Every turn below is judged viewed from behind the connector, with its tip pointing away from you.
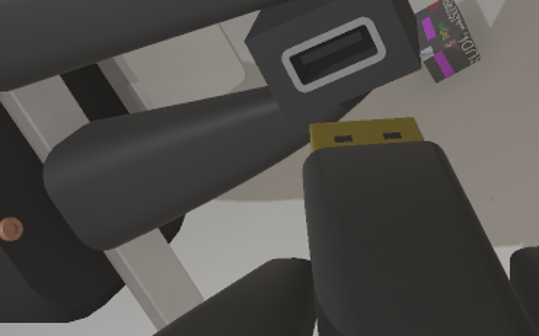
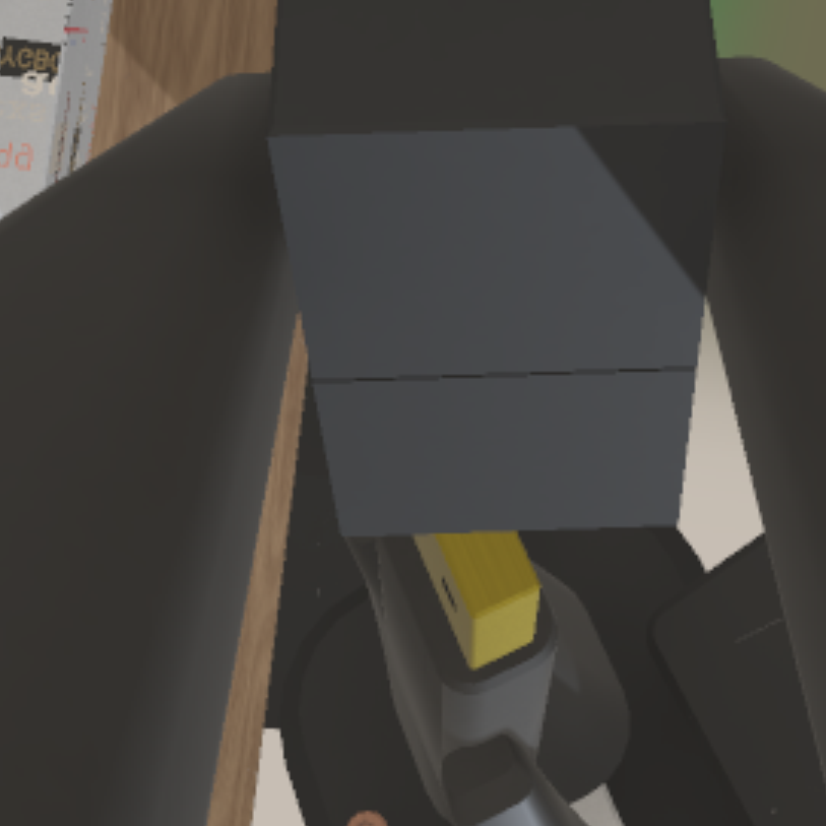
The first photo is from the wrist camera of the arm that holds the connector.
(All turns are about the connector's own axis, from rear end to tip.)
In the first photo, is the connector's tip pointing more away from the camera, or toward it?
away

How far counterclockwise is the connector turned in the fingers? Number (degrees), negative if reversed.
-2
